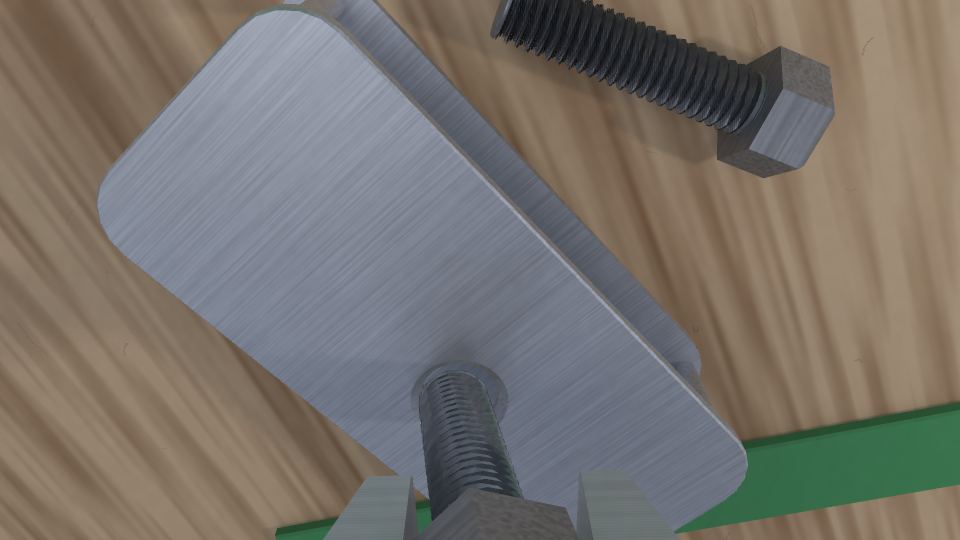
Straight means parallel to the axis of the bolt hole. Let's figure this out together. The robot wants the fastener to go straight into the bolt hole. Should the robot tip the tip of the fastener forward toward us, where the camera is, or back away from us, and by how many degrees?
Forward toward us, 13 degrees.
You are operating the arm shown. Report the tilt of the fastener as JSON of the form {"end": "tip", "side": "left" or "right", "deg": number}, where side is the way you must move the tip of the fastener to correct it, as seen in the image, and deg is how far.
{"end": "tip", "side": "right", "deg": 6}
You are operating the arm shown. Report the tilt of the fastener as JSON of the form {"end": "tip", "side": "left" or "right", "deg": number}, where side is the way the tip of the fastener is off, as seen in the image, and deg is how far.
{"end": "tip", "side": "left", "deg": 6}
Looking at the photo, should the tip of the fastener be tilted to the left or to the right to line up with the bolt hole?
To the right.
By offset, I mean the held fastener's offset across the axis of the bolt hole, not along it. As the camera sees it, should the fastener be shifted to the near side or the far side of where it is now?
the far side
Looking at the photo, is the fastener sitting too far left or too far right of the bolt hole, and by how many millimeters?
Too far left, 0.9 mm
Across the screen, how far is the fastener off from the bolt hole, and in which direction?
0.9 mm to the left
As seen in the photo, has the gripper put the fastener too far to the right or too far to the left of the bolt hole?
It has put it too far to the left.
